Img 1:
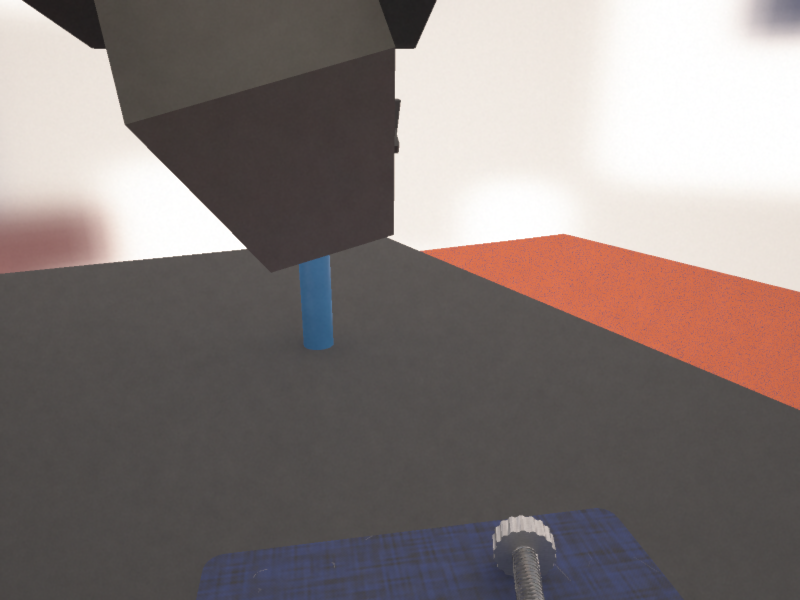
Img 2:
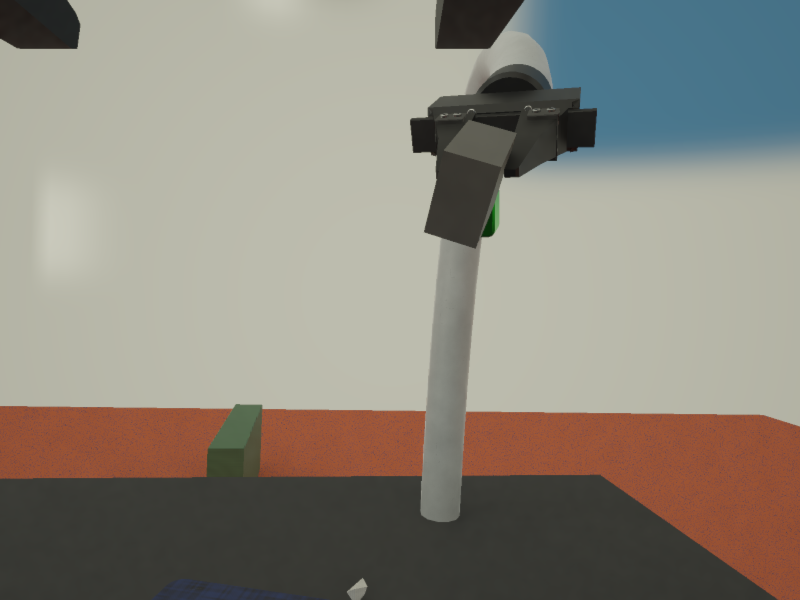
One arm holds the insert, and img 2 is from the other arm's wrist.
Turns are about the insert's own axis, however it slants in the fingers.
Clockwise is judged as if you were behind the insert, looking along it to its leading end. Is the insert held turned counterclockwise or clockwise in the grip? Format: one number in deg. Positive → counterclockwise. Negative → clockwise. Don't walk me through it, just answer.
18
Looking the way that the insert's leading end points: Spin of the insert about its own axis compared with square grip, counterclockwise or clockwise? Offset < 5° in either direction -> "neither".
counterclockwise
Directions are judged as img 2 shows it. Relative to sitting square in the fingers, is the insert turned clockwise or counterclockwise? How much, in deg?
18° clockwise
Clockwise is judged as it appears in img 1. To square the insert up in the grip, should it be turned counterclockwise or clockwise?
clockwise
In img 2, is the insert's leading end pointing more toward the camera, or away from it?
toward
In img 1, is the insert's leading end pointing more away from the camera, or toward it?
away
